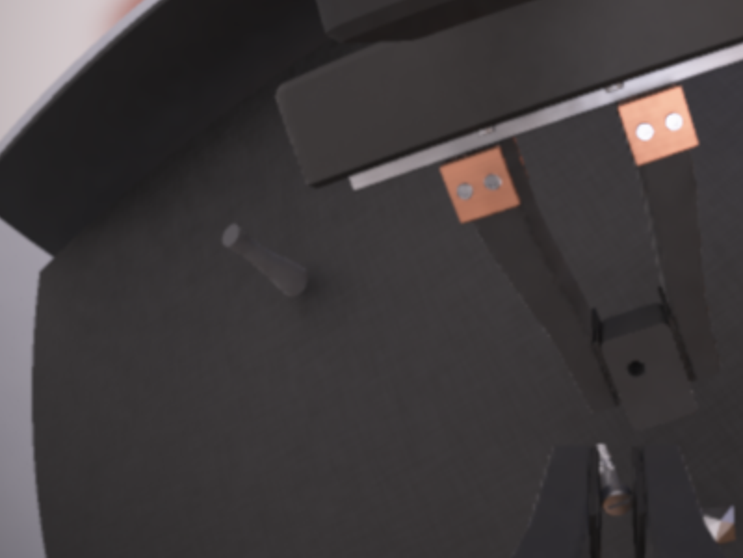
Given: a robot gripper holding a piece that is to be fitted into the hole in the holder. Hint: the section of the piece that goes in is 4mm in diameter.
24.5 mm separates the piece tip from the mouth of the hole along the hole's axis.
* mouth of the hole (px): (636,369)
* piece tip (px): (600,450)
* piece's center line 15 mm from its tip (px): (610,480)
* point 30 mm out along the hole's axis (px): (642,417)
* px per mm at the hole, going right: 3.3
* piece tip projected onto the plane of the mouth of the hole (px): (600,408)
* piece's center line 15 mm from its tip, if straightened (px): (599,481)
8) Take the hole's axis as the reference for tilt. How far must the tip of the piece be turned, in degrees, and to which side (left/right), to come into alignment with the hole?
10 degrees, right
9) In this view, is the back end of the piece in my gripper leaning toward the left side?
No
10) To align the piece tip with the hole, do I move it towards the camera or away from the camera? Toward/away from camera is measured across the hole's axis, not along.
towards
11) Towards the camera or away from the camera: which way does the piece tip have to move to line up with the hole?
towards
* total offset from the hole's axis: 17.3 mm
